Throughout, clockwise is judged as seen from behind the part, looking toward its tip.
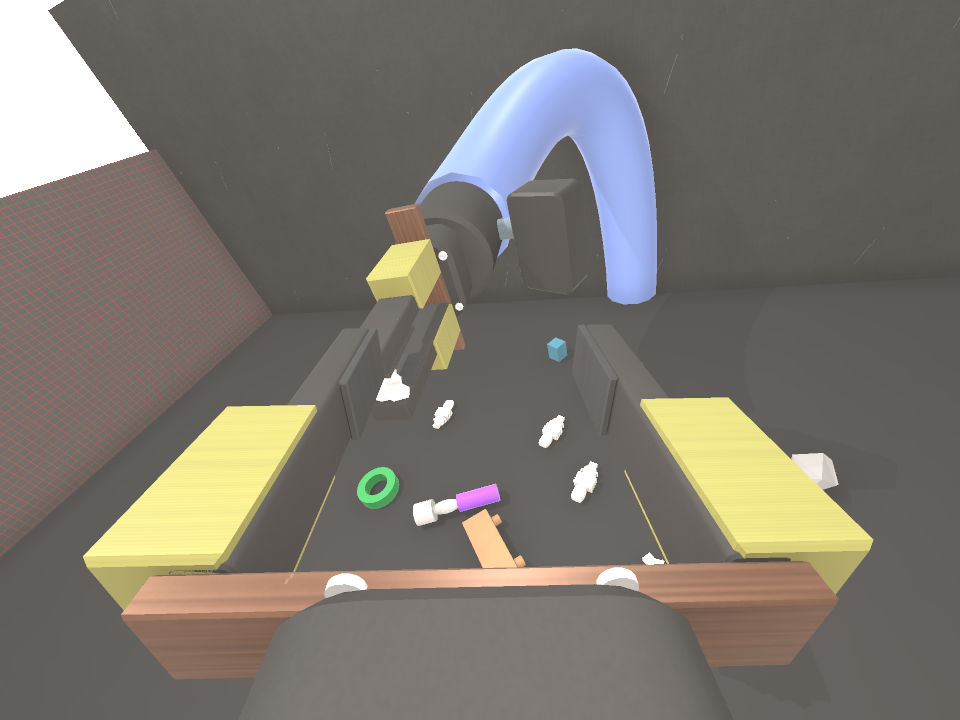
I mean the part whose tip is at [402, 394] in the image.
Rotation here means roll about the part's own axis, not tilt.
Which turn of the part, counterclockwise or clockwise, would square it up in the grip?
clockwise
